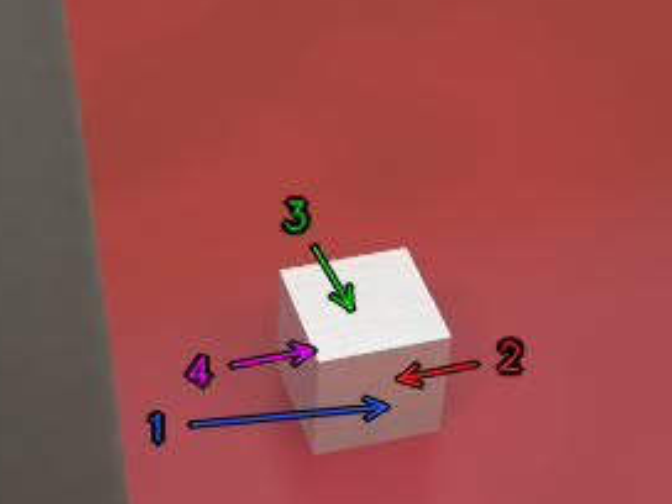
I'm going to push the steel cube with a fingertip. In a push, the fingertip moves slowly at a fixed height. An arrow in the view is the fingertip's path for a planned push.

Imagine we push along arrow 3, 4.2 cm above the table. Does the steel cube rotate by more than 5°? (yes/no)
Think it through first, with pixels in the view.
The push goes from [314, 246] to [350, 308].
In the view, it goes mostly down.
The center of mass is at [360, 350]. Projected to the push's height, it's at [362, 325].
The push's line passes through the center of mass.
Pushing down, through the center of mass, slides it with almost no turn.
Answer: no
